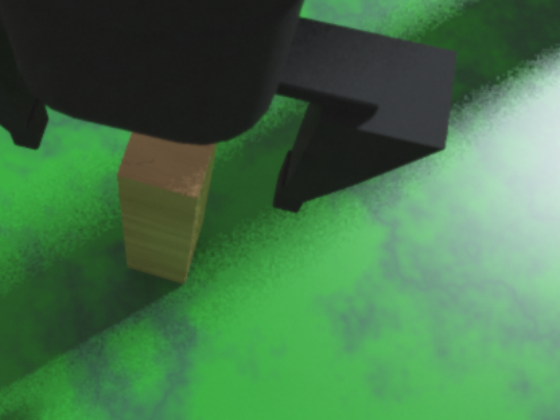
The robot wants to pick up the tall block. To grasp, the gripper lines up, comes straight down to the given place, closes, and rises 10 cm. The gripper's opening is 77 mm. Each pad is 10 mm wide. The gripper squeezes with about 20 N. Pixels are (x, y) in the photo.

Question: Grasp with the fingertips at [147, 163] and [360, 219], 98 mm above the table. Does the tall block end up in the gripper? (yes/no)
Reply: no
